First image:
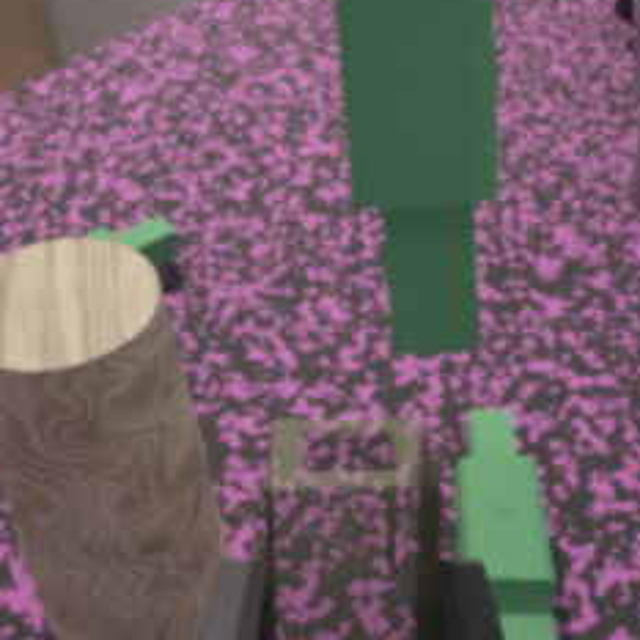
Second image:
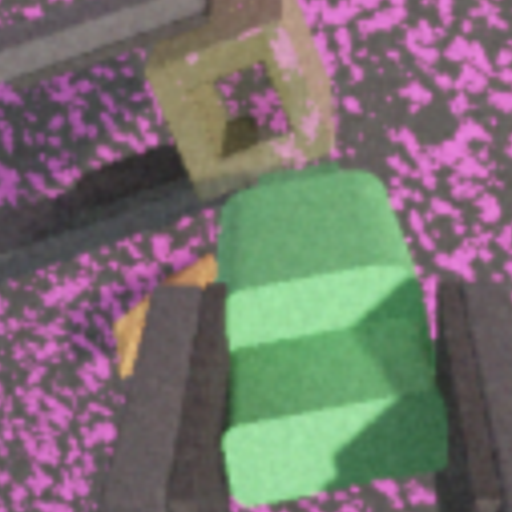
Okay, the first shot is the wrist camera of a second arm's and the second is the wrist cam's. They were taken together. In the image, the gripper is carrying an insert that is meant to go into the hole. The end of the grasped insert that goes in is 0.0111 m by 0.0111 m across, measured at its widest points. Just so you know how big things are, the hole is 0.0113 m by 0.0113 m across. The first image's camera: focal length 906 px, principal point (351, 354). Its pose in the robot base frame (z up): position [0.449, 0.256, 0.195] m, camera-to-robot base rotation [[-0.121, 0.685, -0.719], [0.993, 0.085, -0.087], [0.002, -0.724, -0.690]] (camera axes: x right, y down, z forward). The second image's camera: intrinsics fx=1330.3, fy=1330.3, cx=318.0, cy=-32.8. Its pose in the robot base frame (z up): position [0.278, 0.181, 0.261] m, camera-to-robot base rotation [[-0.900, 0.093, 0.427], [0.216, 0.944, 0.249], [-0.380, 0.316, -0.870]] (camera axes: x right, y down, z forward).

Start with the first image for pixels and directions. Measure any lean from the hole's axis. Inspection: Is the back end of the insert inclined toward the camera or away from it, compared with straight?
The back end is inclined 3.6° away from the camera.
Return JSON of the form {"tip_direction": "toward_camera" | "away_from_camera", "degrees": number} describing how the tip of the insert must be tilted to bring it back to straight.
{"tip_direction": "away_from_camera", "degrees": 3.6}
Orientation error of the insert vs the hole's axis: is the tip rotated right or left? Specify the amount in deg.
5.2 degrees right
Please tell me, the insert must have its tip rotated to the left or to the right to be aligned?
To the left.
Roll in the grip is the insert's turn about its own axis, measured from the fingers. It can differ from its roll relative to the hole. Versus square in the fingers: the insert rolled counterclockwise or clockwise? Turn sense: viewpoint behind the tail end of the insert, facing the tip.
Counterclockwise
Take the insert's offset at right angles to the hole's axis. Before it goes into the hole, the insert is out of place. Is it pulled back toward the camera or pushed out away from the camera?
Pushed out
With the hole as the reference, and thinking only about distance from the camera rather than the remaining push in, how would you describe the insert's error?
Further from the camera than the target
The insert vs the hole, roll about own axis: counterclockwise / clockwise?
Clockwise
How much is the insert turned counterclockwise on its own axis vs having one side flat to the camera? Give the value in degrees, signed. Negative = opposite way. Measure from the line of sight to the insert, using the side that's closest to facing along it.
-5.0
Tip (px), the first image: (438, 343)
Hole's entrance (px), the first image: (350, 449)
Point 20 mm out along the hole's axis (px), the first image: (350, 302)
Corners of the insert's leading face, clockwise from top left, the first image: (403, 335), (479, 331), (477, 352), (394, 355)
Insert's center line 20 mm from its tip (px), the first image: (429, 191)
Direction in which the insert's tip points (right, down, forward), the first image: [0.08, 0.96, 0.26]
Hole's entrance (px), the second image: (240, 113)
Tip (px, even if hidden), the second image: (304, 206)
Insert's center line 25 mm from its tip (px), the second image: (312, 264)
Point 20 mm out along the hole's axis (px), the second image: (233, 160)
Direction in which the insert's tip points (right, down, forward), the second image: [-0.05, -0.10, 0.99]
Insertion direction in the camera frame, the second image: [-0.01, -0.20, 0.98]
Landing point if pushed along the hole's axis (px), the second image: (304, 173)
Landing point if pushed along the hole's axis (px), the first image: (435, 431)
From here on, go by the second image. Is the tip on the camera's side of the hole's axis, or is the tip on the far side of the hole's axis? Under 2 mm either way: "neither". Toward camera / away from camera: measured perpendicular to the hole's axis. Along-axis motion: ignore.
Far side
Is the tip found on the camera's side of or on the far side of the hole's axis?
Far side
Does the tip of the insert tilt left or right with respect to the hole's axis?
Left
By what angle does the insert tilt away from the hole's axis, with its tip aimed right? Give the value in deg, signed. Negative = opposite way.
-1.7
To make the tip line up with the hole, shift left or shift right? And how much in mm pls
9.8 mm left
